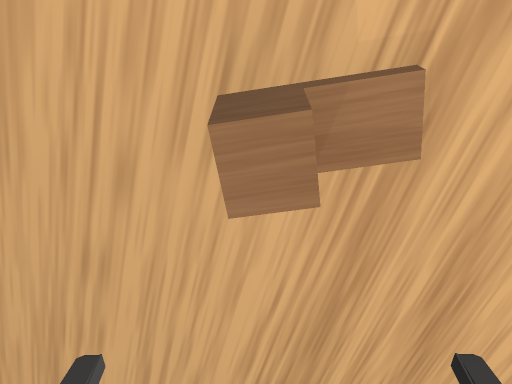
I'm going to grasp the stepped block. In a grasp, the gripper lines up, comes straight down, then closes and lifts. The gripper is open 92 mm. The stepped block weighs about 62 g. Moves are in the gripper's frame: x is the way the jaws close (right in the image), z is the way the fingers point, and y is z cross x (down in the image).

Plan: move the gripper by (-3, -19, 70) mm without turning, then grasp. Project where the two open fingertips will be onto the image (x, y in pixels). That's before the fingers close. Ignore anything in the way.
(147, 176) and (378, 174)

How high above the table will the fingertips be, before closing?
48 mm

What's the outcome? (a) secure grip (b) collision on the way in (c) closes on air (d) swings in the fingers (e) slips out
c
